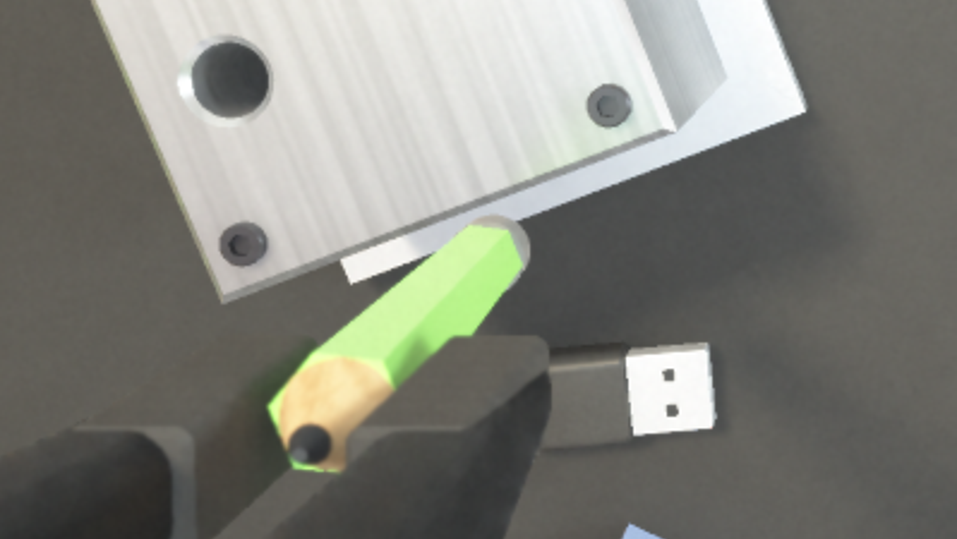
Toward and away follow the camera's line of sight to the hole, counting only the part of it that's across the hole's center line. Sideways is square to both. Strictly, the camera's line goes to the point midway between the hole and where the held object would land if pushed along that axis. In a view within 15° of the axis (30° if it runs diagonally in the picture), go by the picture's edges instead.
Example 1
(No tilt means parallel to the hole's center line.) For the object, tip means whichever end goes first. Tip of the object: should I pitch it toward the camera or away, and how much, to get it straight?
Toward, 9°
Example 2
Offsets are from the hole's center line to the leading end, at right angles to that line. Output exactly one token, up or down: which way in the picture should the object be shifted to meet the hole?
up
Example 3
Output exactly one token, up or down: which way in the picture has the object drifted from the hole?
down
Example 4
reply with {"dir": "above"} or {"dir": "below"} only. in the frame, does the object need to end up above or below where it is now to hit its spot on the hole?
{"dir": "above"}
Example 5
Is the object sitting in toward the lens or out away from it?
in
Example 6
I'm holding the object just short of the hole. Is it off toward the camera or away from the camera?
It's off toward the camera.
